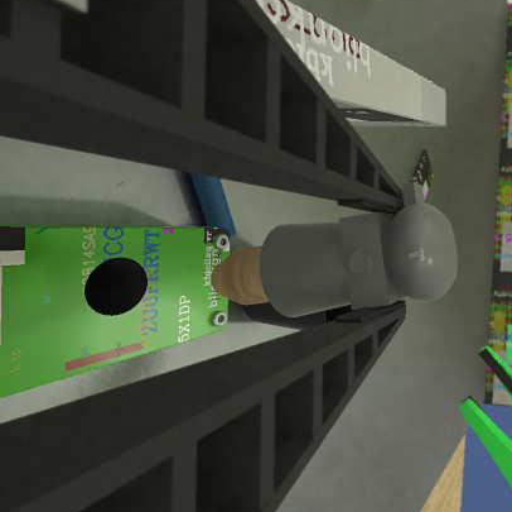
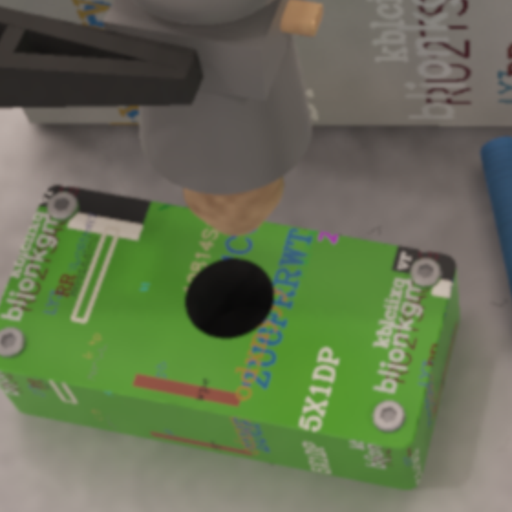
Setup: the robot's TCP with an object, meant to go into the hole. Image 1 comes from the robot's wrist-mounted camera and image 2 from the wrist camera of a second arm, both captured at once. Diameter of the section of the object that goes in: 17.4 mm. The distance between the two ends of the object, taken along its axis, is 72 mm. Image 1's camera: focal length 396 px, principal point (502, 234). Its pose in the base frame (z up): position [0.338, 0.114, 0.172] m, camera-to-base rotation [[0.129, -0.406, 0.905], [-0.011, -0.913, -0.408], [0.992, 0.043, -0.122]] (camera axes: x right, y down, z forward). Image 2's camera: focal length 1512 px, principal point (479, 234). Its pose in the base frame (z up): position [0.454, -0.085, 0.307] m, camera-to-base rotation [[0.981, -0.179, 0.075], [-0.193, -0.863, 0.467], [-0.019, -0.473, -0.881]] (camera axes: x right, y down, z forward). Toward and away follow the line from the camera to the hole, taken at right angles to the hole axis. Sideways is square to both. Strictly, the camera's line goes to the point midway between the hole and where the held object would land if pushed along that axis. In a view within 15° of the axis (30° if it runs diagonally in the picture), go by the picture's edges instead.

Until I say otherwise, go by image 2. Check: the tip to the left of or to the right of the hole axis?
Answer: right

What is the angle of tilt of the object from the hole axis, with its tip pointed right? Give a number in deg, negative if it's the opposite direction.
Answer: -7

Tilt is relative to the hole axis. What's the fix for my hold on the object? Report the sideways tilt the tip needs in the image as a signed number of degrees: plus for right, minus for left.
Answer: 7°

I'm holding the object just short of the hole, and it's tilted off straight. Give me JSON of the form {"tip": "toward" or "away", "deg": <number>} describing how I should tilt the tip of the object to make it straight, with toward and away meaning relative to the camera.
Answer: {"tip": "away", "deg": 8}

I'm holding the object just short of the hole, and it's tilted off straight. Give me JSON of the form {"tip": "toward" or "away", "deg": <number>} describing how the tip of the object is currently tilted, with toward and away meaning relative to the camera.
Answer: {"tip": "toward", "deg": 8}

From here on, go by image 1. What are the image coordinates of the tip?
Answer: (224, 279)

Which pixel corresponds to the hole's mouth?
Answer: (118, 286)

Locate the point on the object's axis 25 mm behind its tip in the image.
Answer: (300, 269)

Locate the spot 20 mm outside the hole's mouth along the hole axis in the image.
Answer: (176, 290)

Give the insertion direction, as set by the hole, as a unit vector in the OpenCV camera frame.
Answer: [-0.99, -0.04, 0.12]

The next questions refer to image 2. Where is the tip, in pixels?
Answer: (237, 213)

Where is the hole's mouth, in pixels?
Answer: (229, 297)

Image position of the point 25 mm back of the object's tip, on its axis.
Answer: (225, 118)

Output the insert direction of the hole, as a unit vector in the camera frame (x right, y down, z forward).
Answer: [0.02, 0.47, 0.88]

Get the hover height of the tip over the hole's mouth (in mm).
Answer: 30.6 mm

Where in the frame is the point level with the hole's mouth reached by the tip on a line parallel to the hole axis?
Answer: (262, 289)

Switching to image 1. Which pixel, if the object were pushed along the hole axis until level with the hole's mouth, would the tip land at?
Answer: (137, 274)

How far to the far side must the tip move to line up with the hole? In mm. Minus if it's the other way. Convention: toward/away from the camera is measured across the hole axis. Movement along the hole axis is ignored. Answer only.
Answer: -5.0

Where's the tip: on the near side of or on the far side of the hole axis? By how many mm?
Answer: far side, 5.0 mm
